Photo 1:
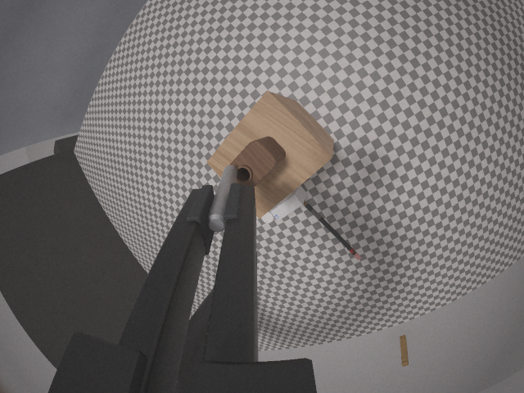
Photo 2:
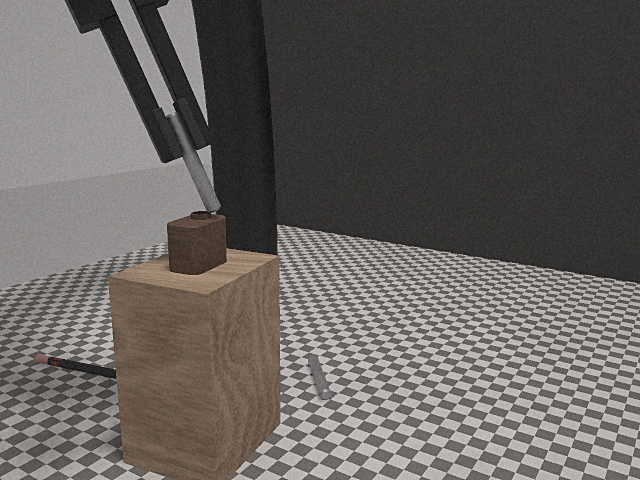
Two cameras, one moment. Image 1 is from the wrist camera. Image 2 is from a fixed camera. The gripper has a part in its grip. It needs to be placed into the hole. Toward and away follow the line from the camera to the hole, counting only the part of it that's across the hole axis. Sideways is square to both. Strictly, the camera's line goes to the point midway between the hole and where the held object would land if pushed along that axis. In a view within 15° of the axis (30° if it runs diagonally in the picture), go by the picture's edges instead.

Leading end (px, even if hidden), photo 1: [230, 170]
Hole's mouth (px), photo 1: [243, 174]
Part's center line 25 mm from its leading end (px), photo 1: [226, 185]
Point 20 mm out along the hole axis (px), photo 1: [229, 183]
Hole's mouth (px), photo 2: [200, 213]
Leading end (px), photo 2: [214, 210]
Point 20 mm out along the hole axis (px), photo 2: [199, 182]
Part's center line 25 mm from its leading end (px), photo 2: [198, 174]
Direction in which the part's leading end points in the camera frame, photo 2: [0.36, 0.89, 0.27]
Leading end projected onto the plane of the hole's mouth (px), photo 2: [214, 213]
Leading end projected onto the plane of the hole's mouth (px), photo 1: [231, 170]

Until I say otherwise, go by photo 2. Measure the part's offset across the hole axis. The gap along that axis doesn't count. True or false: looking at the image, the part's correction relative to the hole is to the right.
False

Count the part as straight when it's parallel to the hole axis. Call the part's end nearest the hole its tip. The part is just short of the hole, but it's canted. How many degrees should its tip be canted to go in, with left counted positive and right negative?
+22°

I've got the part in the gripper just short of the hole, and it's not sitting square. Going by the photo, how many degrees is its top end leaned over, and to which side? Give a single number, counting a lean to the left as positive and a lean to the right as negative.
22°
